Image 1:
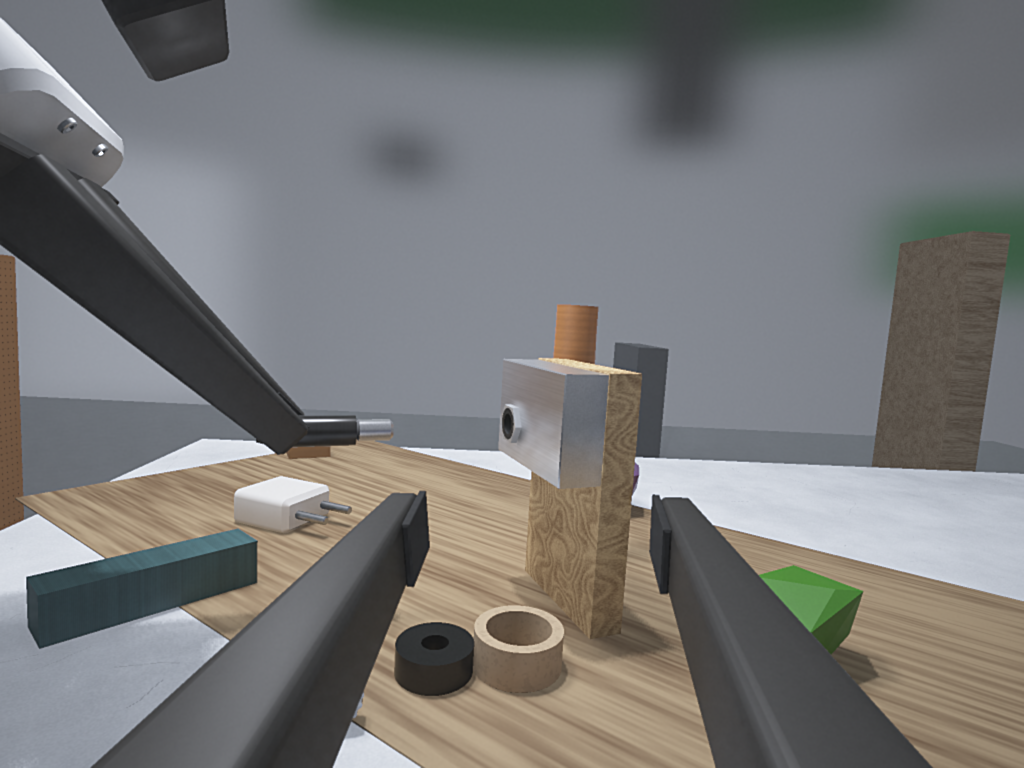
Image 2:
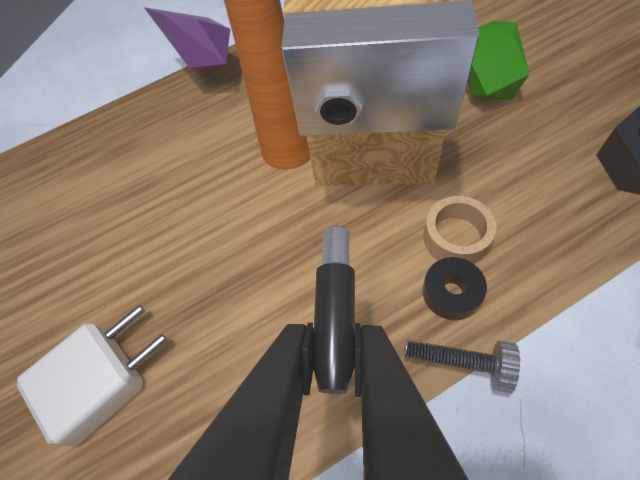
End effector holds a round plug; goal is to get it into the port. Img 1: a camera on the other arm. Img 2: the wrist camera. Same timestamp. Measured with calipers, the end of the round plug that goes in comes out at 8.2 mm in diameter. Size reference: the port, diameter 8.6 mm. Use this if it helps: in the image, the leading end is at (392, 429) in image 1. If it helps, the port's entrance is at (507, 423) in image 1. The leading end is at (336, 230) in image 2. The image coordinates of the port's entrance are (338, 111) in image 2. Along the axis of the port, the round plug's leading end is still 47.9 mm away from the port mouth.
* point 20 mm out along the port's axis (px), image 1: (461, 424)
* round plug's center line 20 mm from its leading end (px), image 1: (338, 430)
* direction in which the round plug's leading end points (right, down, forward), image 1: [0.92, 0.01, 0.38]
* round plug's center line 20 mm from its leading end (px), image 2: (335, 290)
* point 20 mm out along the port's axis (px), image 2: (337, 155)
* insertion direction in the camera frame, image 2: [0.04, -0.88, 0.47]
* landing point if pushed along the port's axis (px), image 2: (338, 115)
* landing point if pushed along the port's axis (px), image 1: (507, 427)
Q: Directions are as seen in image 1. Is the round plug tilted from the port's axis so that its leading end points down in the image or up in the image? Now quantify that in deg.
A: 0 degrees
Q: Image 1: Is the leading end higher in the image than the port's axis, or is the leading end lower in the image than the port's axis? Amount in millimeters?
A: 2 mm lower
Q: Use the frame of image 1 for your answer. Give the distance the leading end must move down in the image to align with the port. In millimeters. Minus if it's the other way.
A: -2
